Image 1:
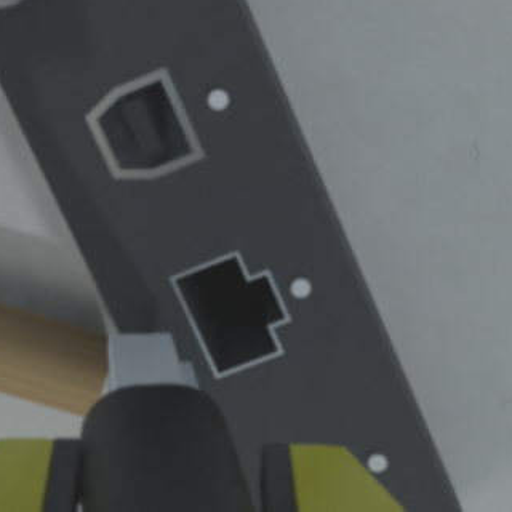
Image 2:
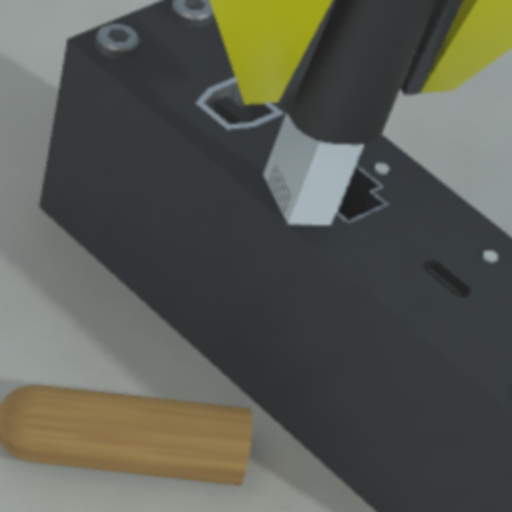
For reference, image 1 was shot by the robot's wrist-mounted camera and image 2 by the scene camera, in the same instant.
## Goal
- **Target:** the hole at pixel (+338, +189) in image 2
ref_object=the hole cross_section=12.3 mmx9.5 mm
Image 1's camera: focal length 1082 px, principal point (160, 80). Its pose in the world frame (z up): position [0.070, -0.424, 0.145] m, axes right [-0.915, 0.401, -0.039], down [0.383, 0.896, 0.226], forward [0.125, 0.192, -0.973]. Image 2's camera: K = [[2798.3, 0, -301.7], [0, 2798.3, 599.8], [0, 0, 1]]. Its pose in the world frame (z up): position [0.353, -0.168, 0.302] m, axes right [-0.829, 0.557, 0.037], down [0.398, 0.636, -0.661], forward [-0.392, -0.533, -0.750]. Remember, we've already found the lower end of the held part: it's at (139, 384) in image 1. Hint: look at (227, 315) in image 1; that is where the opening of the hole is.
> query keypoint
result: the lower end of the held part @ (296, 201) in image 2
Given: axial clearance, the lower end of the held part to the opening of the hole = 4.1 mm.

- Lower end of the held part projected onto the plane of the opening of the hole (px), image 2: (290, 222)

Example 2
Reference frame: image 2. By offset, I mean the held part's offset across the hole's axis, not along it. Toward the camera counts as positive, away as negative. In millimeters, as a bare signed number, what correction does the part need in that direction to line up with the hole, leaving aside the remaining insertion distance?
-10

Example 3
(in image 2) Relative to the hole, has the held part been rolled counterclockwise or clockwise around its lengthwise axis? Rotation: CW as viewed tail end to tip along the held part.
Clockwise

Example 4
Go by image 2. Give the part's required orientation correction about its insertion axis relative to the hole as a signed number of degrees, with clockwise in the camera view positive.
-24.6°
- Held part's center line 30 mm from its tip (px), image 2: (364, 25)
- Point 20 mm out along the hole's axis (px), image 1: (231, 410)
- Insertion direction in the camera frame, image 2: [-0.04, 0.66, 0.75]

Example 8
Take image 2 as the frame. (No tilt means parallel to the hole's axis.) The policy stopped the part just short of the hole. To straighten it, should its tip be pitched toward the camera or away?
Its tip should be pitched away from the camera.
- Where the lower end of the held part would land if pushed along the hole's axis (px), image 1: (141, 365)
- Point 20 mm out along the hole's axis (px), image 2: (367, 81)
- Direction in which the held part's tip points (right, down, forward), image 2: [-0.17, 0.71, 0.68]

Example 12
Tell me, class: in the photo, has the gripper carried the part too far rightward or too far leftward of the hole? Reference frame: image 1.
It has carried it too far leftward.

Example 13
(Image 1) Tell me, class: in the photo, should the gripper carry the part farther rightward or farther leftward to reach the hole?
It should carry it farther rightward.
